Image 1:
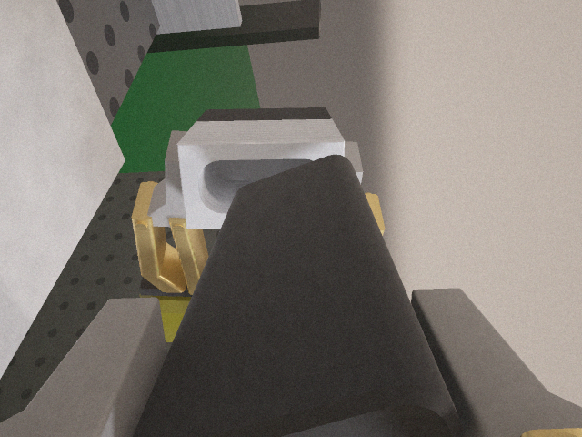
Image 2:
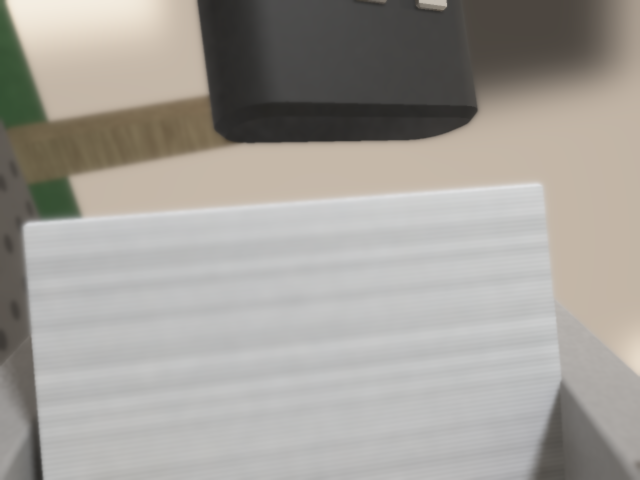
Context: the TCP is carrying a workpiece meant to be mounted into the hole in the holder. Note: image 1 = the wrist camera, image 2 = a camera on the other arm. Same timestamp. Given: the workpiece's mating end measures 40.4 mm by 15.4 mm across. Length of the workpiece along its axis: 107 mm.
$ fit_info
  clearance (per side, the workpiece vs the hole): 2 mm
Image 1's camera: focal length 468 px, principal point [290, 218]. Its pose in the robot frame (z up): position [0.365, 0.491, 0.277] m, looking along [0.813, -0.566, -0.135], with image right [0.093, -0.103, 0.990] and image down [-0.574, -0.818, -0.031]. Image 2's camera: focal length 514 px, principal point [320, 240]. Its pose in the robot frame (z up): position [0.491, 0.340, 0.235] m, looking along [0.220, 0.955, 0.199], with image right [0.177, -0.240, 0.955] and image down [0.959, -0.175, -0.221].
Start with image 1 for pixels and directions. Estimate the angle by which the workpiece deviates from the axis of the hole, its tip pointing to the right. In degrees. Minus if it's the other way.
+2
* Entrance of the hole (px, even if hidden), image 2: [289, 212]
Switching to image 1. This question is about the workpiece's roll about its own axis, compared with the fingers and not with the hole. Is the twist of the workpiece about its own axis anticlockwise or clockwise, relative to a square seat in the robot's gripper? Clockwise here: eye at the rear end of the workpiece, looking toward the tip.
Anticlockwise
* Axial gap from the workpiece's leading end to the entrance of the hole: 11.1 mm
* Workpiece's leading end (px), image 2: [355, 130]
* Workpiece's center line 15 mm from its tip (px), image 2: [341, 28]
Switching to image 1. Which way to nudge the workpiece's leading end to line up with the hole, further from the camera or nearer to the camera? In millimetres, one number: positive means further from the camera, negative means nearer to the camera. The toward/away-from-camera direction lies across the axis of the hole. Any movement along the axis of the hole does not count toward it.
+2.2
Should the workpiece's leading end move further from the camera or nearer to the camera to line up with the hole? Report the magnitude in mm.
Further, 2.2 mm
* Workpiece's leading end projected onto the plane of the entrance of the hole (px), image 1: [293, 180]
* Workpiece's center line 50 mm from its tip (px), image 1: [292, 258]
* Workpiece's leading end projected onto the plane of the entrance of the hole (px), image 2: [362, 207]
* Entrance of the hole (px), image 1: [262, 186]
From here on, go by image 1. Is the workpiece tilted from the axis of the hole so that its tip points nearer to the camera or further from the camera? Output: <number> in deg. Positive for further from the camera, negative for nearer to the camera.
+2
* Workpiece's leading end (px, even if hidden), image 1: [294, 191]
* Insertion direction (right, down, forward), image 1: [-0.02, -0.38, 0.92]
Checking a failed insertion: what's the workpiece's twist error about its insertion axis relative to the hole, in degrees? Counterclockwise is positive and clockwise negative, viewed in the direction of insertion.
20°
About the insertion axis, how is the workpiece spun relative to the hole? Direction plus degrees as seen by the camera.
CCW 20°
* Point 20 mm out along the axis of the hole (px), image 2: [276, 67]
